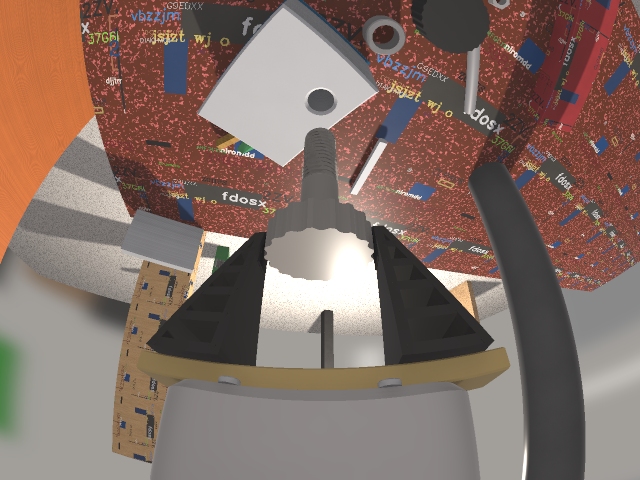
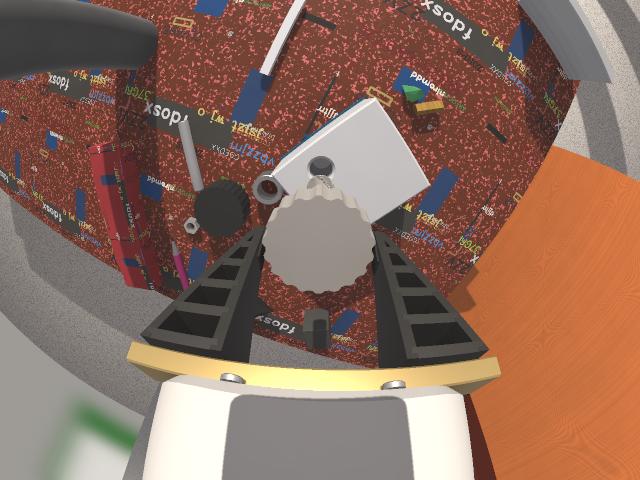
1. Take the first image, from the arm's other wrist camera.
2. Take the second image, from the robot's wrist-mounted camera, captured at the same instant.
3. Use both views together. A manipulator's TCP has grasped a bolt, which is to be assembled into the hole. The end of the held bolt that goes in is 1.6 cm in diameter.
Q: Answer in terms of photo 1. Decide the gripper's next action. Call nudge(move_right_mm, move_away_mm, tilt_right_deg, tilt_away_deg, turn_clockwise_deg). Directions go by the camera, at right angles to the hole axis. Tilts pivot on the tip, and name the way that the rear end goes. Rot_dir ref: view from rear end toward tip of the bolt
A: nudge(0.3, 0.0, 0, 0, 0)
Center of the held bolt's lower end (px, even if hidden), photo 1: [320, 139]
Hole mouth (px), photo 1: [320, 101]
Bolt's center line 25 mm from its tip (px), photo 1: [319, 171]
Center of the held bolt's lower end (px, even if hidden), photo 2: [320, 187]
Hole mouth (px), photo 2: [321, 169]
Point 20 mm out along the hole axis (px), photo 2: [320, 177]
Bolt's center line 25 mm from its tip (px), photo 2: [320, 203]
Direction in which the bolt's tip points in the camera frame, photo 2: [0.01, -0.48, 0.87]
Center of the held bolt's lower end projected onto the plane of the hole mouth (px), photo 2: [321, 169]
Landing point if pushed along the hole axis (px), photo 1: [320, 101]
